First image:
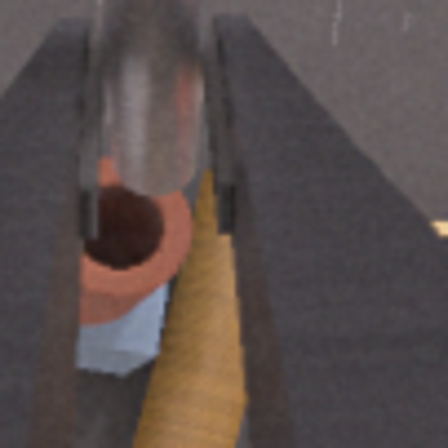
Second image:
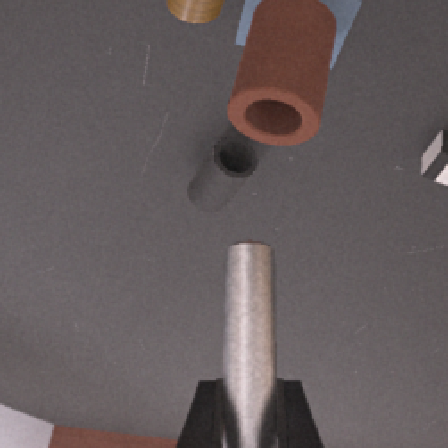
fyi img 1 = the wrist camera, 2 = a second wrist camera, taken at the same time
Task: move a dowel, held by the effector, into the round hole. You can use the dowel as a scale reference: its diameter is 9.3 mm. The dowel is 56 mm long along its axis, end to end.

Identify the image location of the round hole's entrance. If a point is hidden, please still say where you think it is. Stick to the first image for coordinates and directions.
[119, 226]
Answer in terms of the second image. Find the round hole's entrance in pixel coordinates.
[273, 119]
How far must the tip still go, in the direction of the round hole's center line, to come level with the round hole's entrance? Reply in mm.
28.5 mm
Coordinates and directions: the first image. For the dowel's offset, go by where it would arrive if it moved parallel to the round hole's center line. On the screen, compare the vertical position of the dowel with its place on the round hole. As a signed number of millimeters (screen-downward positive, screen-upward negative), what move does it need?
+2.1 mm
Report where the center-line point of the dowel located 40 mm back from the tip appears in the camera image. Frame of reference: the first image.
[152, 10]
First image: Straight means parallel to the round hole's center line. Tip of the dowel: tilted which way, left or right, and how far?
11° to the right
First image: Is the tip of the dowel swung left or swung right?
It's swung right.
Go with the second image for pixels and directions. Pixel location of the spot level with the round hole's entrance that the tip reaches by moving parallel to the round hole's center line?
[275, 125]
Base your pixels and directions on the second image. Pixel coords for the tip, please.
[249, 247]
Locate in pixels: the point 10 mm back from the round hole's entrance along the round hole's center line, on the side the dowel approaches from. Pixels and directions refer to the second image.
[264, 158]
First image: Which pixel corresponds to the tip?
[155, 160]
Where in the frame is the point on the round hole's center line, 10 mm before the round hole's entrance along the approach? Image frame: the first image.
[132, 211]
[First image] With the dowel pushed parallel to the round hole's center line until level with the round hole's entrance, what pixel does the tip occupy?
[114, 210]
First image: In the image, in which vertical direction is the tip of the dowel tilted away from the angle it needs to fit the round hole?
Down
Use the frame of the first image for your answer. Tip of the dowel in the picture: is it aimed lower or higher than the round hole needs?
lower
